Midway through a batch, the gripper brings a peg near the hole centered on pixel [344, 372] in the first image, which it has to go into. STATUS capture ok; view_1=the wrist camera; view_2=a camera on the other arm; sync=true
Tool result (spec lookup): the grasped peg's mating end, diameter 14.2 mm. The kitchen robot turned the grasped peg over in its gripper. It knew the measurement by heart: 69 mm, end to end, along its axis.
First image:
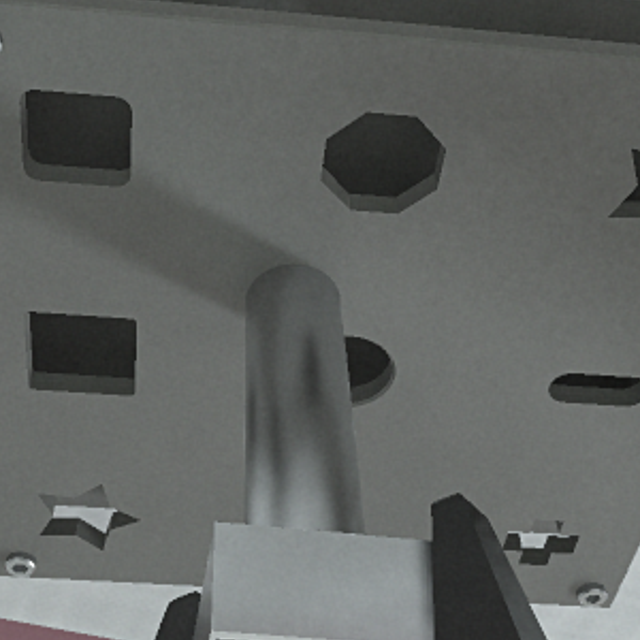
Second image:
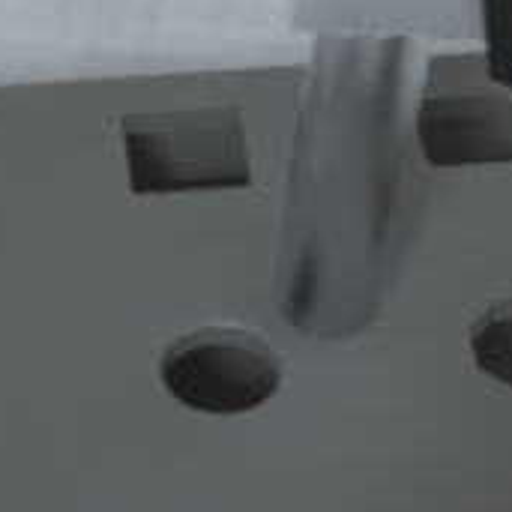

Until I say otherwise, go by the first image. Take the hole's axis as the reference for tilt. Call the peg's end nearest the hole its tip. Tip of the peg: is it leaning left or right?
Left.
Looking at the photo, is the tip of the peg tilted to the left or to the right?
To the left.
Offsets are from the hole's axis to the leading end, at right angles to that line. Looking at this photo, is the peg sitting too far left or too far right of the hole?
It's sitting too far left.
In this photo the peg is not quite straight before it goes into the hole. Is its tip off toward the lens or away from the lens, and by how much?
Away from the lens, 5°
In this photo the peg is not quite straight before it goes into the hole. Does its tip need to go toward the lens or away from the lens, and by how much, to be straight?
Toward the lens, 5°
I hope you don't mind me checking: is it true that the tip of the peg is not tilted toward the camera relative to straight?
Yes
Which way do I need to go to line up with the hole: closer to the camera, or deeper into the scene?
Deeper into the scene.
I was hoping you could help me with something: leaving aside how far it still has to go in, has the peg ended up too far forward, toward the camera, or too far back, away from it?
forward
